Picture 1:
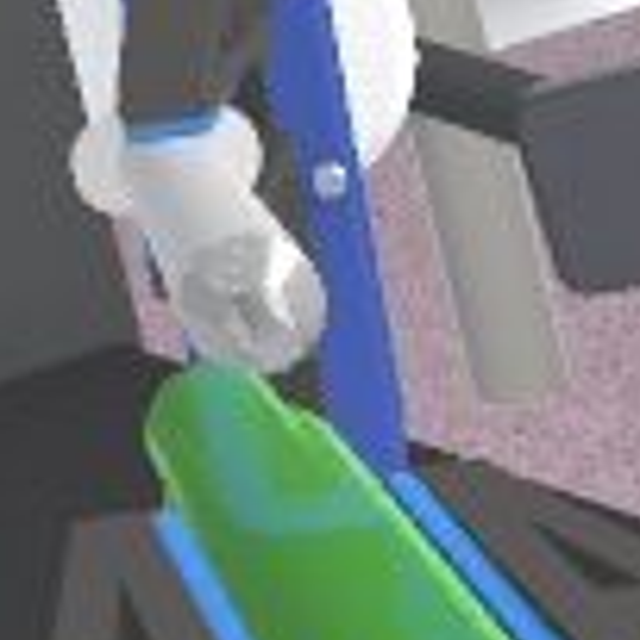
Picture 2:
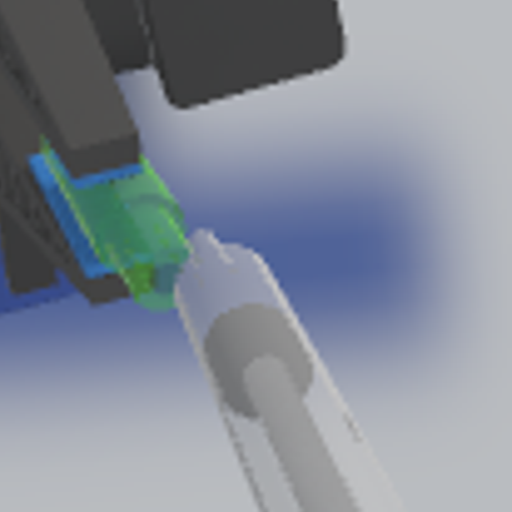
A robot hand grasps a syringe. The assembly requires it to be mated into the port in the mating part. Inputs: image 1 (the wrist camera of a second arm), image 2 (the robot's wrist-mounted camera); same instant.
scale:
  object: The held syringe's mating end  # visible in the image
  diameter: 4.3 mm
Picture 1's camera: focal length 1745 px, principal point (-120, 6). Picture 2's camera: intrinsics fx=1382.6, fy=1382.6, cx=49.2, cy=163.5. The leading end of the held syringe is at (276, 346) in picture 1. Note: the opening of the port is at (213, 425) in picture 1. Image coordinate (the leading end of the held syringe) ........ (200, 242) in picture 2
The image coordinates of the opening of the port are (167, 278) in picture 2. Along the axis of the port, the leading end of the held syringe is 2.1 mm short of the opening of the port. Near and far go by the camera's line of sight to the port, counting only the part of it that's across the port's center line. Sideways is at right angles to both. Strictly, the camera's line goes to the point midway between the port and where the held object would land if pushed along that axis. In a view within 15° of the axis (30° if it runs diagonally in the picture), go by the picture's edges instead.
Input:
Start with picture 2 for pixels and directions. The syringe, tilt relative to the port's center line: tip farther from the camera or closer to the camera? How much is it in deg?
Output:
Farther, 11 degrees
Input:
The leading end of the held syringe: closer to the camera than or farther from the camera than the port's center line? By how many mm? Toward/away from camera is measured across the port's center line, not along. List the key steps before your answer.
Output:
Picture 2: tip at (200, 242), port at (167, 278)
Picture 1: tip at (276, 346), port at (213, 425)
Let g be the gap along the axis, d the offset away from picture 2's camera, and s the offset to the right in picture 2
s ≈ 5.8 mm
In picture 2 it looks -1.6 mm out along the axis: 0.62 g + 0.79 d - 0.02 s = -1.6
In picture 1 it looks 6.6 mm across the axis (right is positive): -0.67 d + 0.74 s = 6.6
Solving: g = 2.0 mm, d = -3.4 mm
=> Closer, 3.4 mm
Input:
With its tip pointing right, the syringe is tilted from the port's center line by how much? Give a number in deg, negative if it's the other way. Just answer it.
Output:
+4
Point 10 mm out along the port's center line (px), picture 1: (175, 370)
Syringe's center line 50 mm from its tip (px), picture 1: (199, 216)
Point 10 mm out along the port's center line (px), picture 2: (194, 324)
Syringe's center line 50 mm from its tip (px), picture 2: (315, 480)
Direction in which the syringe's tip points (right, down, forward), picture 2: [-0.10, -0.36, 0.93]
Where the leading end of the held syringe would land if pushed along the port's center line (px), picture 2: (195, 234)
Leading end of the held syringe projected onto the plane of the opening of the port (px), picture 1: (285, 357)
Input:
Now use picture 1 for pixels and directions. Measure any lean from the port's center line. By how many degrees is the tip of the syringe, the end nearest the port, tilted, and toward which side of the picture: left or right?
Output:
9° to the left
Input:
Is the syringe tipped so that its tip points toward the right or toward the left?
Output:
Its tip points toward the left.
